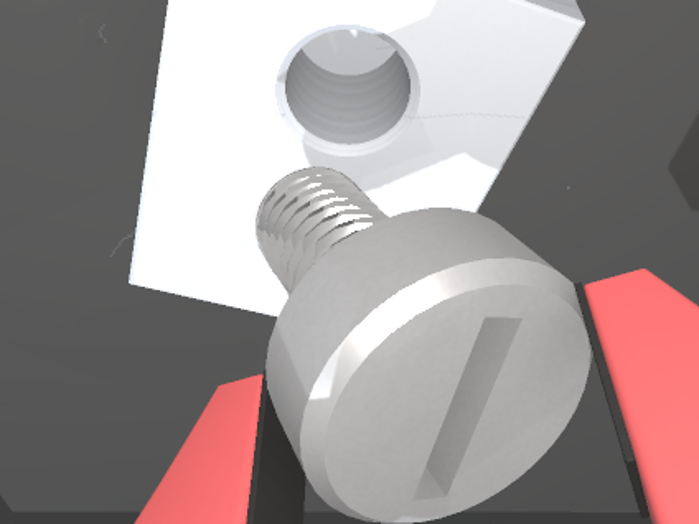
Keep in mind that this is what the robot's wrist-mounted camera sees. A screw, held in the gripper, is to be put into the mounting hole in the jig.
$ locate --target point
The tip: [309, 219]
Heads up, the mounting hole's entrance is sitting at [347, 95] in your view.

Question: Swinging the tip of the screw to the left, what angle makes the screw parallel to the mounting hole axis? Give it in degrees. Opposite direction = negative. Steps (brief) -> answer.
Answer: Tip at [309, 219]
50 mm back along its center line: [451, 398]
If it were straight, that would be at [290, 478]
The difference has a component of 153.6 px to the right
At about 8.33 px/mm, that's 153.6 / 8.33 = 18.4 mm
Its rear end leans asin(18.4 / 50) = 22° that way, so its tip points to the left
So: -22

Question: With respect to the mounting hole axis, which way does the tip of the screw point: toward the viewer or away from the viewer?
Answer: away

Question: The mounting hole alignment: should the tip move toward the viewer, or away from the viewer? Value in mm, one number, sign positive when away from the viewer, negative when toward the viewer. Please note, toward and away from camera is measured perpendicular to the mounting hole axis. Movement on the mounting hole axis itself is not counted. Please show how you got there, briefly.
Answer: Tip at [309, 219], mounting hole at [347, 95]
Gap along the axis ≈ 15.4 mm
Pushed straight in, it lands at [312, 166]
Its miss has a component of 72.9 px away from the viewer
Scale that way ≈ 4.94 px/mm
Offset = 72.9 / 4.94 = 14.8 mm
So: -14.8

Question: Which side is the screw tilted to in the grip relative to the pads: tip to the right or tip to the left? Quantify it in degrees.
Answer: left, 25°

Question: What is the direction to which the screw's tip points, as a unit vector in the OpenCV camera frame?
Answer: [-0.38, -0.53, 0.76]

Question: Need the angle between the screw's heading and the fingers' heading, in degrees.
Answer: 25°

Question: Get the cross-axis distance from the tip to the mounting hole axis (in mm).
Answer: 15.8 mm
